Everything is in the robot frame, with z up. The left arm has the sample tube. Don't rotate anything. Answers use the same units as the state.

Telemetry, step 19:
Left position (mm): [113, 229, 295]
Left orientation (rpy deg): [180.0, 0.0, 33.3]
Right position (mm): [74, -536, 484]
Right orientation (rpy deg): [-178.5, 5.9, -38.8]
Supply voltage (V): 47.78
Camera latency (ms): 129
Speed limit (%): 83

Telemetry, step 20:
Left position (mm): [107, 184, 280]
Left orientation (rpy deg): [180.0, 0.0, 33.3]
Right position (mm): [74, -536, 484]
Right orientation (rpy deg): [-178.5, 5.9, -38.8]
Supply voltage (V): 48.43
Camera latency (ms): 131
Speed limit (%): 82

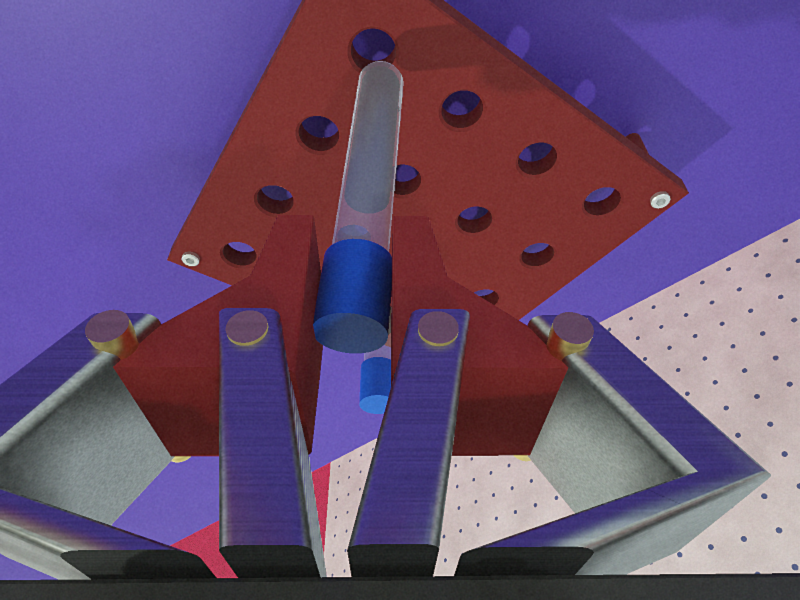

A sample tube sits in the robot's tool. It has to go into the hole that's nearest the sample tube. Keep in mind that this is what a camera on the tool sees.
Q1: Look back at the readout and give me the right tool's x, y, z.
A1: [74, -536, 484]

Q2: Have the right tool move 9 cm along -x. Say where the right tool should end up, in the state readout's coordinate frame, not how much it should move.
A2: [-16, -536, 484]
